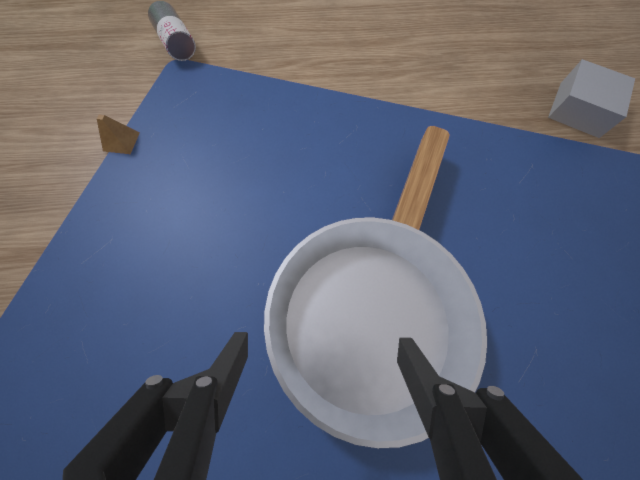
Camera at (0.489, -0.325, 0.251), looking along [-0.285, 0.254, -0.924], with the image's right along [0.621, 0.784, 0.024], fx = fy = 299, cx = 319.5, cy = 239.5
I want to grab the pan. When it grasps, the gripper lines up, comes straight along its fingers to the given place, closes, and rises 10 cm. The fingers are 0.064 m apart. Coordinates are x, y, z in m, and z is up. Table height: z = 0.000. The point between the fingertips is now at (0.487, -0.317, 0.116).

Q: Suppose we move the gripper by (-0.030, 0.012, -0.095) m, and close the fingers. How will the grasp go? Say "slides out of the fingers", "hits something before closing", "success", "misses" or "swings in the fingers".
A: swings in the fingers
